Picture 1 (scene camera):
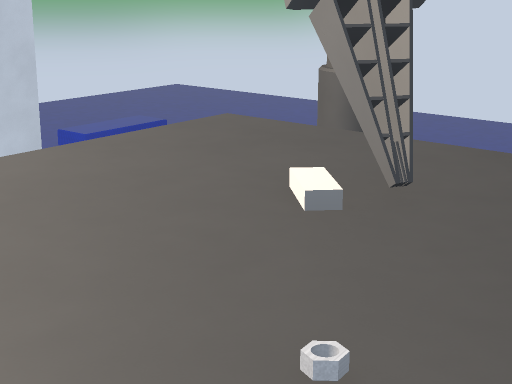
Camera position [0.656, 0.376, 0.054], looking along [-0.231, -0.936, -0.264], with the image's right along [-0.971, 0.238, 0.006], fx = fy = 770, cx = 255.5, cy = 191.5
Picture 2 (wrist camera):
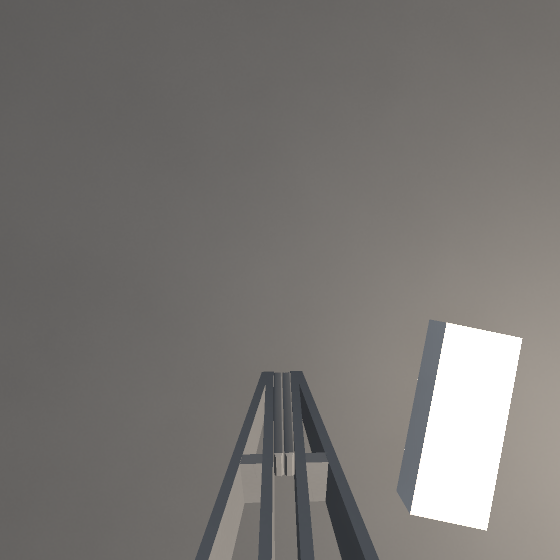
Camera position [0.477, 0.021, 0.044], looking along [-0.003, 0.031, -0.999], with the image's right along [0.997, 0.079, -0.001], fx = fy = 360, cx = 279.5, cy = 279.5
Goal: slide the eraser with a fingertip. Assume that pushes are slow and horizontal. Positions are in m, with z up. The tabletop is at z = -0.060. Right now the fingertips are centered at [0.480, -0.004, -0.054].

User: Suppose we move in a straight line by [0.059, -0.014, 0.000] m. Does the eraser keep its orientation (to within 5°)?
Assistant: No.
